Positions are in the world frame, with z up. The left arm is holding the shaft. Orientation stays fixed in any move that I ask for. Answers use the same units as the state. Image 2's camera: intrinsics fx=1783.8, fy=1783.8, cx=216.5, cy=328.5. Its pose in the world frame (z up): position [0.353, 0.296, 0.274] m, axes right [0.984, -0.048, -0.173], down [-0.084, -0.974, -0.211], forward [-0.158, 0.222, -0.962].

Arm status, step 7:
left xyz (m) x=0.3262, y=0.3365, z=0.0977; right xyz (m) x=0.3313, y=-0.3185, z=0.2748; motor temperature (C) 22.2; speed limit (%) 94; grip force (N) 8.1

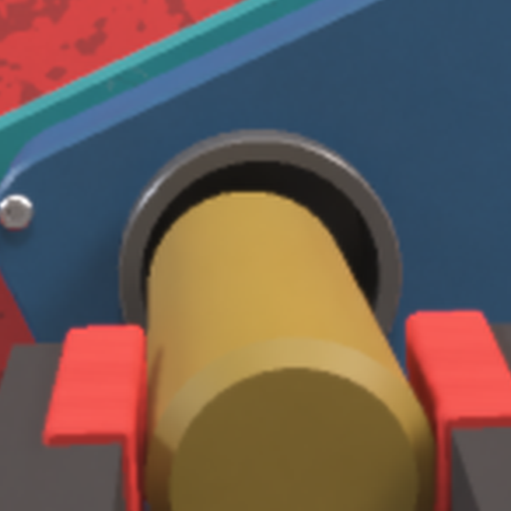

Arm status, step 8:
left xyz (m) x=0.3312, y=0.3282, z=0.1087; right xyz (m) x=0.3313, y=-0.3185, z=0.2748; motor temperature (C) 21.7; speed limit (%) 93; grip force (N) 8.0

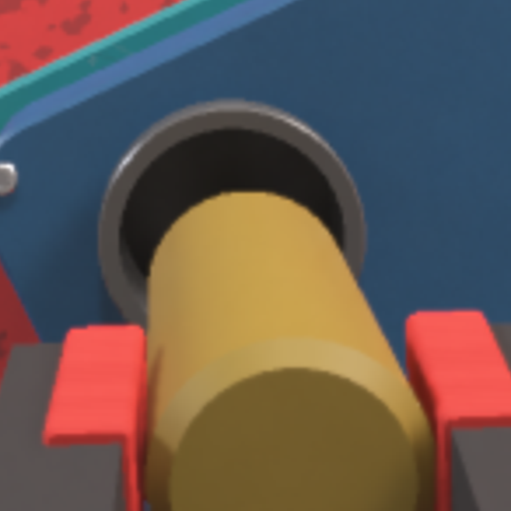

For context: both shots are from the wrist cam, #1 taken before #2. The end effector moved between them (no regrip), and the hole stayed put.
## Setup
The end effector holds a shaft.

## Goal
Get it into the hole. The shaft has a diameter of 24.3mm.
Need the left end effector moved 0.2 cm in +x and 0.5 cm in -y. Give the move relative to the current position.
x=0.0020, y=-0.0050, z=0.0000
